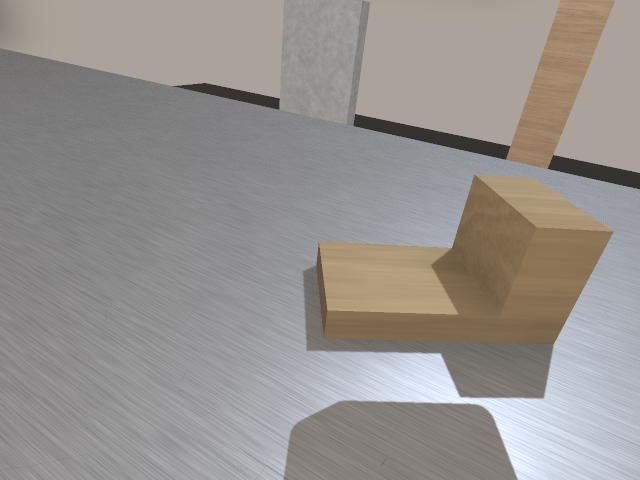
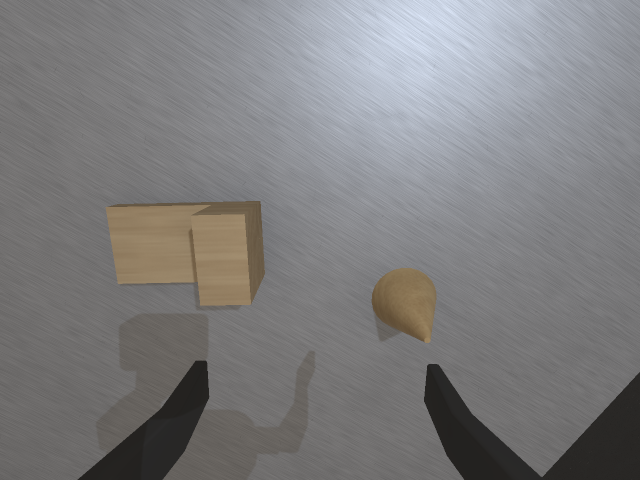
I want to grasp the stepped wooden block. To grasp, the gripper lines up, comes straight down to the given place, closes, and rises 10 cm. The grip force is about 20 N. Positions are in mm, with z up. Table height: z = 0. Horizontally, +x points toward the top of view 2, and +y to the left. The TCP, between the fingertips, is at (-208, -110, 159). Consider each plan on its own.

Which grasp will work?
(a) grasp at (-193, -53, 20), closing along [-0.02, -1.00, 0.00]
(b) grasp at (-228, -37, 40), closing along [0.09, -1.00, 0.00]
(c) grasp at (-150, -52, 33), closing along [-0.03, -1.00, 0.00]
(a)

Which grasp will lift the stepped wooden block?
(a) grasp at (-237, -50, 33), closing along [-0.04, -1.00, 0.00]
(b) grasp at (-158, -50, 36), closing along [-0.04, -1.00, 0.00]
(b)

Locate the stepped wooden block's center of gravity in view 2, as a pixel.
(206, 246)

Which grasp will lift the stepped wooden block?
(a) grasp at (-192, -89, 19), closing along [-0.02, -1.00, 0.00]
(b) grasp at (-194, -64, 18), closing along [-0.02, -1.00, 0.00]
(b)

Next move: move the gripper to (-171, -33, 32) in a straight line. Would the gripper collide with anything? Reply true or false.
false

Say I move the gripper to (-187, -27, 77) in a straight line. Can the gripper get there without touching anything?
Yes

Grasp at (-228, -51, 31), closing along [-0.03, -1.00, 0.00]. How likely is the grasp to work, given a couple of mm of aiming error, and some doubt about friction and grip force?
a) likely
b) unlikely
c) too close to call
c

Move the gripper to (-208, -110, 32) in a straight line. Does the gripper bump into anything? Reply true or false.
true
